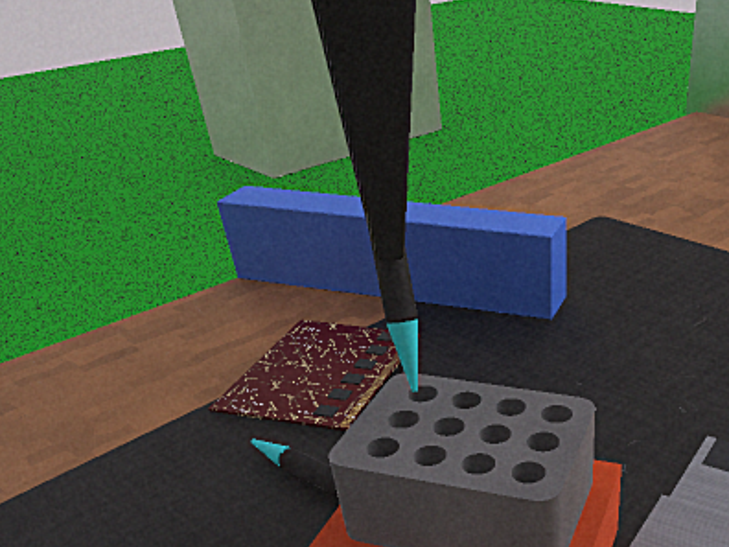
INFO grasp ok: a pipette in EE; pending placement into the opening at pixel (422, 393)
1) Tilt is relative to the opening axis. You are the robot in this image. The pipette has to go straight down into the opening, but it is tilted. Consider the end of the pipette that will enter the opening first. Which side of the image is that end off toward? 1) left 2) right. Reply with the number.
2

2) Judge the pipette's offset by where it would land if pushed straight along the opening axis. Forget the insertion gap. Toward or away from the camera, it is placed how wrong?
Too much toward the camera

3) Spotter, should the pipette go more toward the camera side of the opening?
No

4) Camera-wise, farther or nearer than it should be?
Nearer

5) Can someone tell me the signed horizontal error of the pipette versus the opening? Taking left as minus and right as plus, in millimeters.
-2.2 mm

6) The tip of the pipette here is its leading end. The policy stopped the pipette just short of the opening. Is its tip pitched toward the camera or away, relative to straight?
Its tip is pitched toward the camera.
